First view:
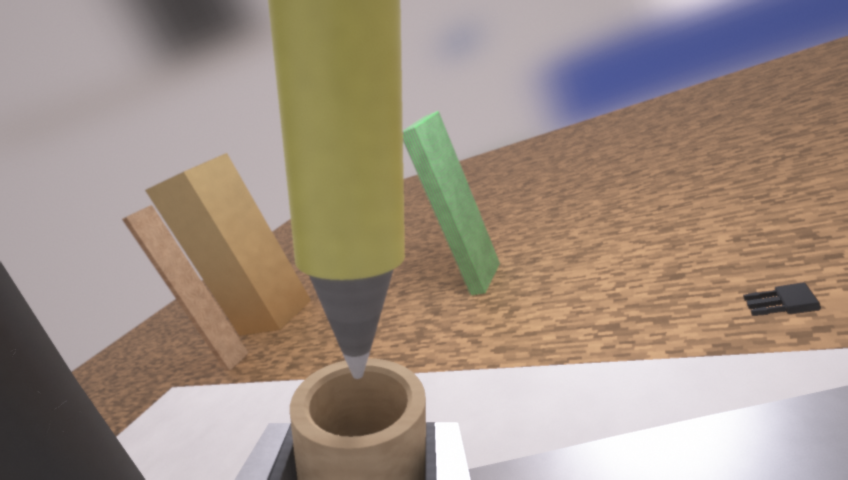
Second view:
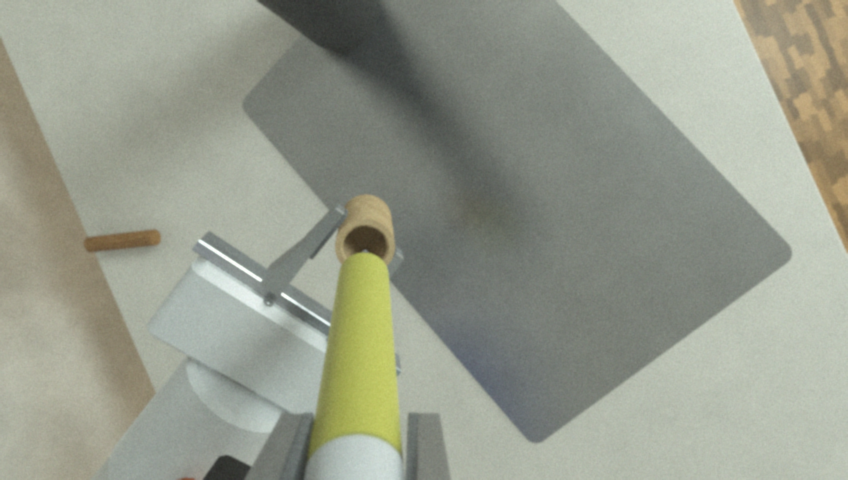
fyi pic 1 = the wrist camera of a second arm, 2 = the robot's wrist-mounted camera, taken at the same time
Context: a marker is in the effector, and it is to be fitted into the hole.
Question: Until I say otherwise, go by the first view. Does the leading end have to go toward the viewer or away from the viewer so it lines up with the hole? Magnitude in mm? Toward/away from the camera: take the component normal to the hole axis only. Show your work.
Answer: The first view: leading end at (357, 375), hole at (358, 397)
The second view: leading end at (364, 252), hole at (365, 247)
Let g be the gap along the axis, d the offset away from the first view's camera, and s the offset to the right in the first view
s ≈ 0.1 mm
In the first view it looks 3.8 mm out along the axis: 0.78 g + 0.62 d = 3.8
In the second view it looks 2.0 mm out along the axis: 0.35 g - 0.84 d + 0.41 s = 2.0
Solving: g = 5.1 mm, d = -0.2 mm
So: 0.2 mm away
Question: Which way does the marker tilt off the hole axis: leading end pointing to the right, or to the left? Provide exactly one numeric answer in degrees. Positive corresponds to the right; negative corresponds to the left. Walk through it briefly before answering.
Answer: Leading end at (357, 375)
50 mm back along its center line: (341, 97)
If it were straight, that would be at (341, 97)
The difference has a component of 0.3 px to the left
At about 6.71 px/mm, that's 0.3 / 6.71 = 0.0 mm
Its rear end leans asin(0.0 / 50) = 0° that way
So: 0
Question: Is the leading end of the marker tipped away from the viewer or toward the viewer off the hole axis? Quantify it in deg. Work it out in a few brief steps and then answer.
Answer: If it were straight, the marker would be seen about 54° from end-on
It's seen about 54° from end-on
Its rear end leans 54 - 54 = 0°
So: 0°
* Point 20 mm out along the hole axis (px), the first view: (353, 304)
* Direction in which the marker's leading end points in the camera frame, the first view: [0.00, 0.94, 0.34]
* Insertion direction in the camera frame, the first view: [0.00, 0.94, 0.34]
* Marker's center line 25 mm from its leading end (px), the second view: (363, 276)
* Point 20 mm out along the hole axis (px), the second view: (364, 265)
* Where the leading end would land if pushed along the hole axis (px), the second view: (364, 247)
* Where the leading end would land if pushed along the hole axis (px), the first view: (359, 397)
